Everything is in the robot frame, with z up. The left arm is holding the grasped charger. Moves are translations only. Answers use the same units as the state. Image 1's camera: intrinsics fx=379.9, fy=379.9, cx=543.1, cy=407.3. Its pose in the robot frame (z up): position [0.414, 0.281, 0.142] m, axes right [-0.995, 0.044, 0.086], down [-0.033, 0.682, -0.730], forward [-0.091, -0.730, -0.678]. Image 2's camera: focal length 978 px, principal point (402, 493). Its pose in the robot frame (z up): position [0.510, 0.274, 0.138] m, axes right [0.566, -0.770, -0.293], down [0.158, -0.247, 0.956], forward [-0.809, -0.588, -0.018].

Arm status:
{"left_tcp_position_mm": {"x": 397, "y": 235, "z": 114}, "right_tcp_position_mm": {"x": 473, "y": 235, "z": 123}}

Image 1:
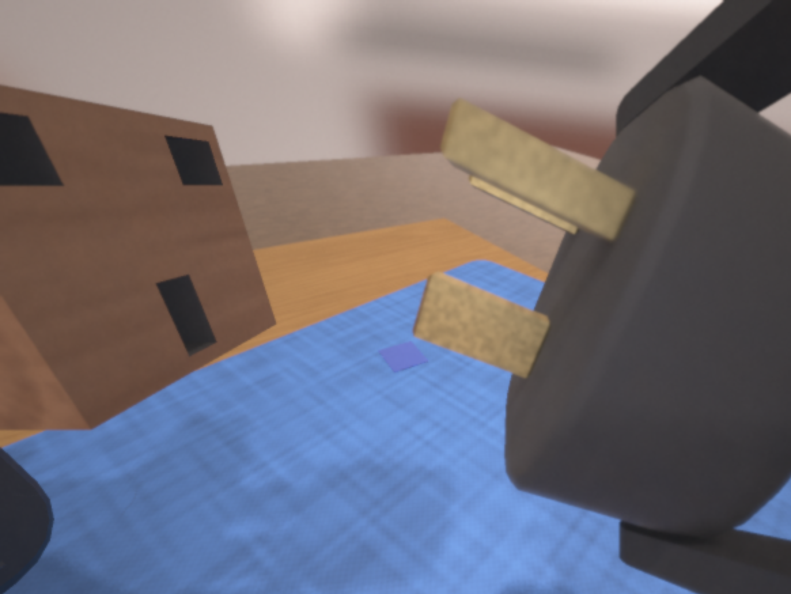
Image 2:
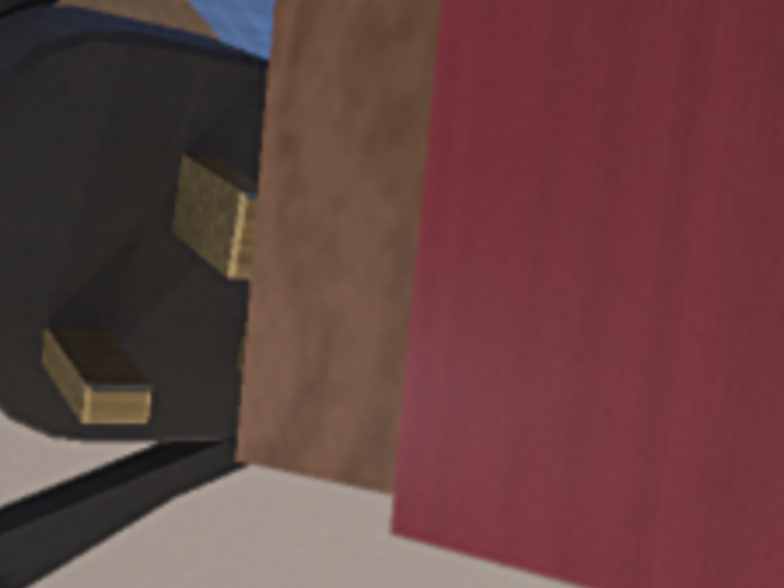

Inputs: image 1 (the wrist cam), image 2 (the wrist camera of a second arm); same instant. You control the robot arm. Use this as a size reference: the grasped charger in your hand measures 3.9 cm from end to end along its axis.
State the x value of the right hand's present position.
473 mm
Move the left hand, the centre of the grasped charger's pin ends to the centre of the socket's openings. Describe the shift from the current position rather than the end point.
{"x": 33, "y": -1, "z": -4}
